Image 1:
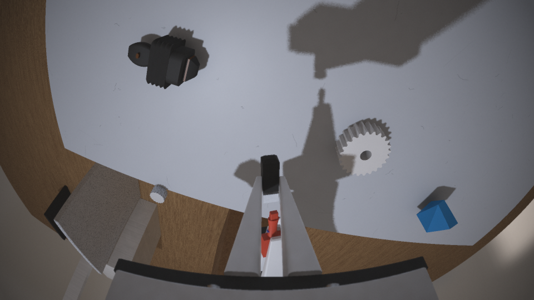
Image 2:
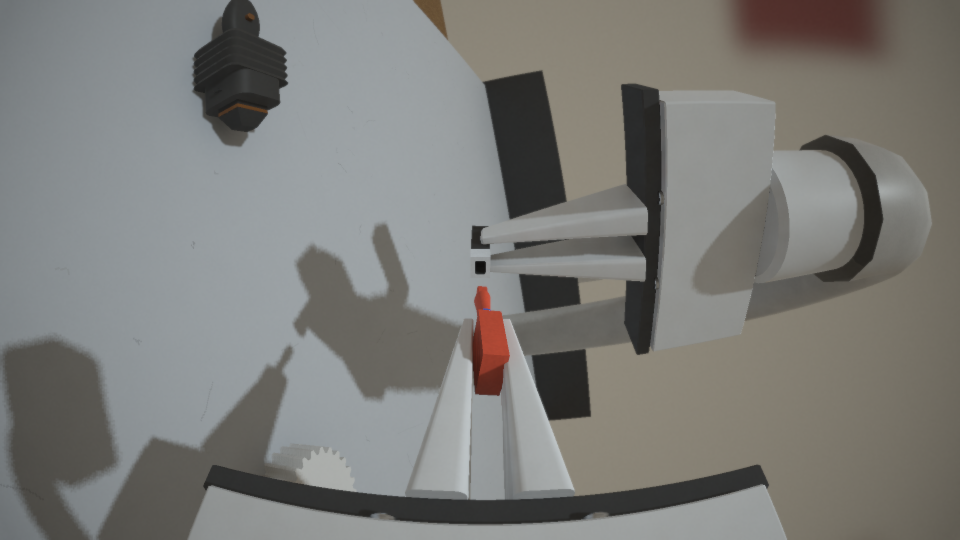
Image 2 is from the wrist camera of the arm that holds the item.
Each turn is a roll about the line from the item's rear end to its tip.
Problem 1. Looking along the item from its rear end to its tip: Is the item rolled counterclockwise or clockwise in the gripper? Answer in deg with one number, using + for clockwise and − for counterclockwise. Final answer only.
8.4
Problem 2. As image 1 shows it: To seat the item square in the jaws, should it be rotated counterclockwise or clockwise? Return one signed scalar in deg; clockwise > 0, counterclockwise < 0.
8.4
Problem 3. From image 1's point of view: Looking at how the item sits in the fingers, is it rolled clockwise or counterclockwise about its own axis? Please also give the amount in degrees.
counterclockwise, 8.4°
